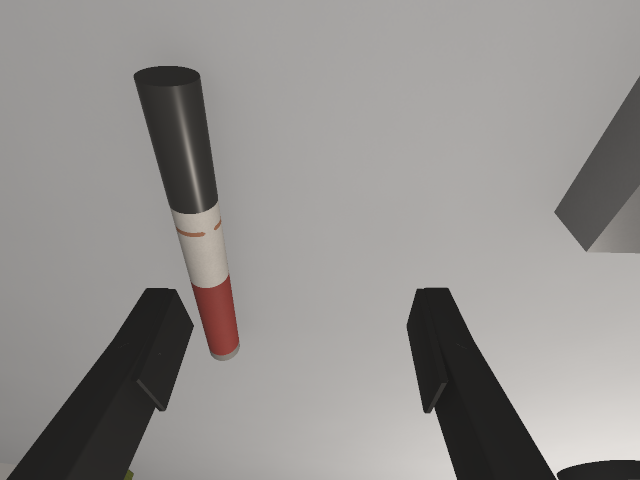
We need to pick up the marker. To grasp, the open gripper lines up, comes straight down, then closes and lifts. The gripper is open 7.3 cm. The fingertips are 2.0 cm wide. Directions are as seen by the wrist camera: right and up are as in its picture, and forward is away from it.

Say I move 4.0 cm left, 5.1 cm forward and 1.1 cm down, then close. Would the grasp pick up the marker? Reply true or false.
true
